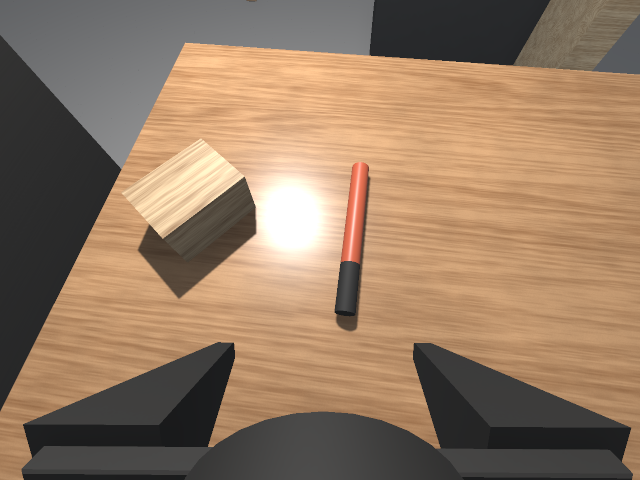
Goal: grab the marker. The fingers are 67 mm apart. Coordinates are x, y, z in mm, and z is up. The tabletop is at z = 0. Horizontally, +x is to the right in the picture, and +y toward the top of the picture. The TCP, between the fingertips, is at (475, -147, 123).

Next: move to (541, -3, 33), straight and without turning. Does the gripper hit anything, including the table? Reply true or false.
false

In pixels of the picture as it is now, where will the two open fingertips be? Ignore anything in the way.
(361, 181) and (442, 181)

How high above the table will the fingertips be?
33 mm
